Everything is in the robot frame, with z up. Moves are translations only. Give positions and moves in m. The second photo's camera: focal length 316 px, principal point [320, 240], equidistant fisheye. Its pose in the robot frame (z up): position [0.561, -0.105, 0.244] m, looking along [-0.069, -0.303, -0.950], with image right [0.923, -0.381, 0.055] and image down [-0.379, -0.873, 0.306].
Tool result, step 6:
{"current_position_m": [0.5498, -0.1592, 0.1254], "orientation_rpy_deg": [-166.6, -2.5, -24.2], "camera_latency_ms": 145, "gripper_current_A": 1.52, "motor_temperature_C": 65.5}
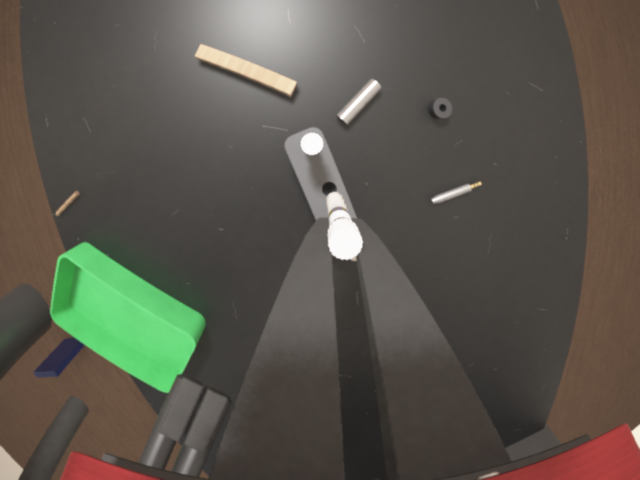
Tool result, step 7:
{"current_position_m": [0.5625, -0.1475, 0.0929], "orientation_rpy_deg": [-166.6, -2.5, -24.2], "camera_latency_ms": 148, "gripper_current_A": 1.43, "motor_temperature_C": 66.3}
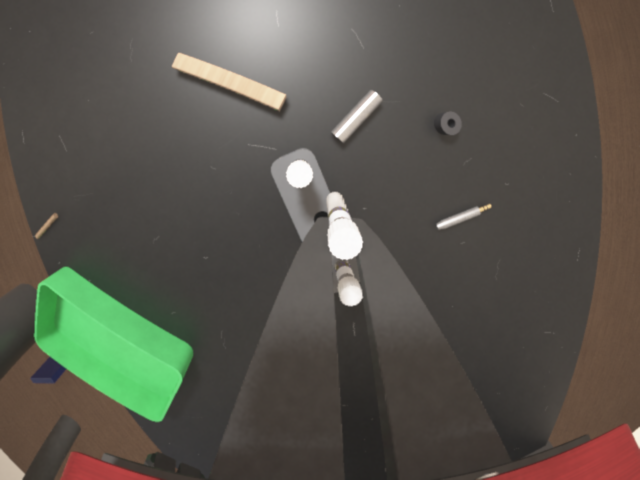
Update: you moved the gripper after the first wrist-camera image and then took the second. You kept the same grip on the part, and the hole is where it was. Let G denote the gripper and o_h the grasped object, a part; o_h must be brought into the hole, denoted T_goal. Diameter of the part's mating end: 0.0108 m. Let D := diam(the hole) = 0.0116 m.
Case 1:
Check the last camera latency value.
148 ms
